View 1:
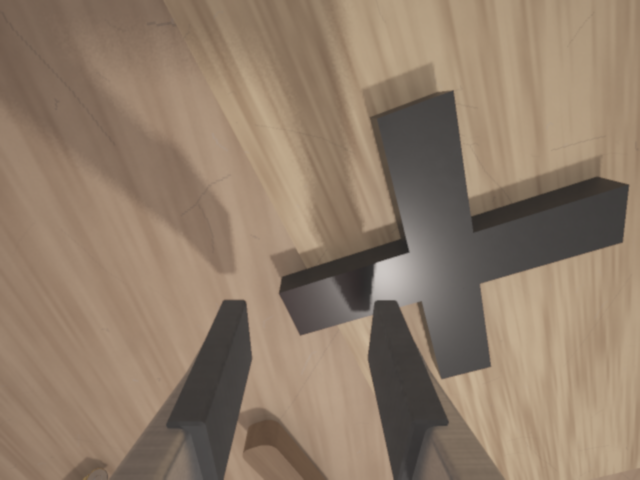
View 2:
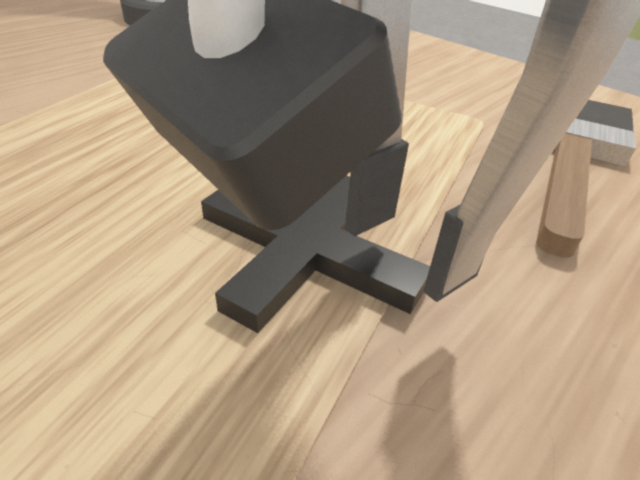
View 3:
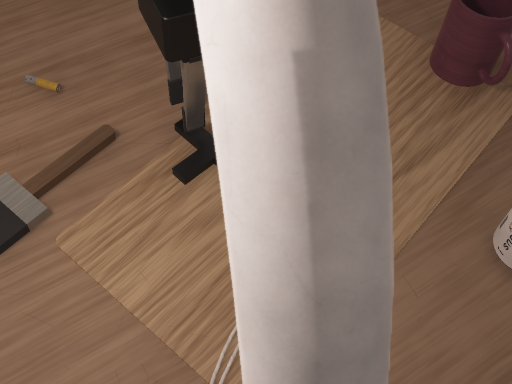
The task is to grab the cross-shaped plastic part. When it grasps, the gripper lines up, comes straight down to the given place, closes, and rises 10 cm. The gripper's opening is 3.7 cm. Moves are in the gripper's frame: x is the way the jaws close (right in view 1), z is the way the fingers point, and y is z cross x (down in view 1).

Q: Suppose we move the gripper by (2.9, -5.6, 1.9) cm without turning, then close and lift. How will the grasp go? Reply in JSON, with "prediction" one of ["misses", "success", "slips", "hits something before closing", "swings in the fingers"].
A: {"prediction": "success"}

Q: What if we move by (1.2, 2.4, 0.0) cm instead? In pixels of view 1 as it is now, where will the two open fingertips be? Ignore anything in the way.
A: (292, 385) and (399, 384)

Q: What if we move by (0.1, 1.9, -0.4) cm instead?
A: (254, 384) and (369, 383)
